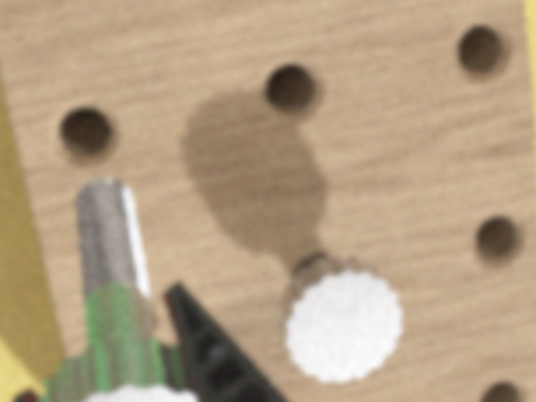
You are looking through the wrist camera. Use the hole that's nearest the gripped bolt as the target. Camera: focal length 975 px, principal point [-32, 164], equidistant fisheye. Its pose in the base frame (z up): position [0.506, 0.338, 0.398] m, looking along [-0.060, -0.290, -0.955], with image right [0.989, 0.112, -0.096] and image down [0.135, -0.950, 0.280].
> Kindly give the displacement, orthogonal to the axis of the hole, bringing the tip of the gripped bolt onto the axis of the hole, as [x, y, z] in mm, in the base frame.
[-3.7, 3.9, 0.0]

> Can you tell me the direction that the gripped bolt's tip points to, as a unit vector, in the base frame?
[-0.09, 0.28, -0.95]

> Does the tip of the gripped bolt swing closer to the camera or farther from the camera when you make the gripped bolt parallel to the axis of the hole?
farther

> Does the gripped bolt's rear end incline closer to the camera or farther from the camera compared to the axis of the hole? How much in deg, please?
17° farther

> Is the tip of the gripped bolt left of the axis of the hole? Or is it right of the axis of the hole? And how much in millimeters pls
2.7 mm right

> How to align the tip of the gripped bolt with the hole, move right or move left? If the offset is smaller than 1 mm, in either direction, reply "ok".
left

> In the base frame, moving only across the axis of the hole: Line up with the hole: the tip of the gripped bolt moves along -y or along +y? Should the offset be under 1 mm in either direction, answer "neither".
+y

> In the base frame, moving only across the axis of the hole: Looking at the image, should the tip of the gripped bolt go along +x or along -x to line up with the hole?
-x

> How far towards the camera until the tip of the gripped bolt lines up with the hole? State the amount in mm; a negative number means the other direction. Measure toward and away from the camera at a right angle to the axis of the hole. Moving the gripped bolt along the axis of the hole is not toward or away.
+4.6

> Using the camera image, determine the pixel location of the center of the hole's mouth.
[85, 133]

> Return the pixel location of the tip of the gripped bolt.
[103, 199]

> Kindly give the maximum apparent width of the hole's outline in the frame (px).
54

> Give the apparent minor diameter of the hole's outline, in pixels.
52

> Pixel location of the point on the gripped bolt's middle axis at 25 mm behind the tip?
[113, 277]

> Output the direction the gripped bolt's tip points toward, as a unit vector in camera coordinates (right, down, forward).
[0.04, -0.55, 0.83]

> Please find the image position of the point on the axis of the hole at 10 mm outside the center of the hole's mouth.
[85, 144]

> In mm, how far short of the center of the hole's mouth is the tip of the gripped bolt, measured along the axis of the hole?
Unclear from nearly end-on: about 33 to 58 mm. A look from the side would help.

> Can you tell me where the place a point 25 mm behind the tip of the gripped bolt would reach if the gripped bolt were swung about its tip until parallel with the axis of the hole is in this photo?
[108, 242]

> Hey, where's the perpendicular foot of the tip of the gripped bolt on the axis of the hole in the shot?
[88, 179]

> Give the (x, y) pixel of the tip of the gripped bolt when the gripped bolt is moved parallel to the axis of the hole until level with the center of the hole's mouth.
[97, 151]

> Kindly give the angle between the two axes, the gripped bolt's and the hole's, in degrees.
17

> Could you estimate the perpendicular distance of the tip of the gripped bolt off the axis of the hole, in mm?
5.3
